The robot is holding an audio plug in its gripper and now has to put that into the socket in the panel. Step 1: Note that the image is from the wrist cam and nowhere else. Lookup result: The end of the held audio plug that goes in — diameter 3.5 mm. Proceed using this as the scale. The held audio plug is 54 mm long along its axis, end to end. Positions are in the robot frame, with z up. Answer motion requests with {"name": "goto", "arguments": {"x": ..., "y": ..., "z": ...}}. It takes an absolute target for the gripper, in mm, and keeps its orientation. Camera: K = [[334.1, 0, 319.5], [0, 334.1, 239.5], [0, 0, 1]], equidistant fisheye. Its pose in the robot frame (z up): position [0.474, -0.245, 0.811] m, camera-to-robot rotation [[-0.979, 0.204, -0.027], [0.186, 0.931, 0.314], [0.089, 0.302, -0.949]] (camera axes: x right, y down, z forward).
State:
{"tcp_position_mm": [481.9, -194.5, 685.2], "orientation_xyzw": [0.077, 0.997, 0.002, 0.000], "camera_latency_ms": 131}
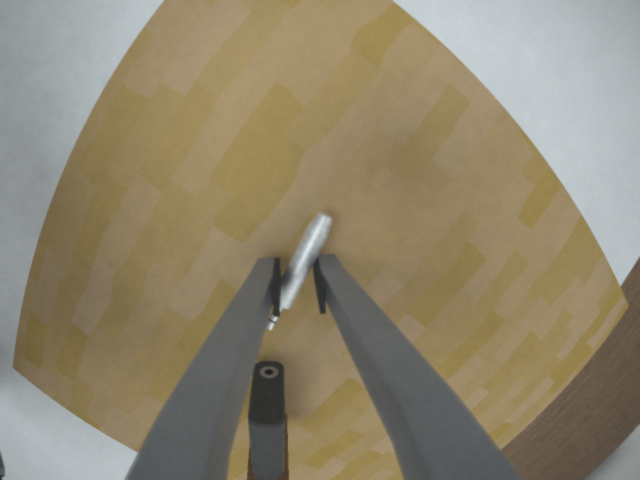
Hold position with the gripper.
{"name": "goto", "arguments": {"x": 481.9, "y": -194.5, "z": 685.2}}
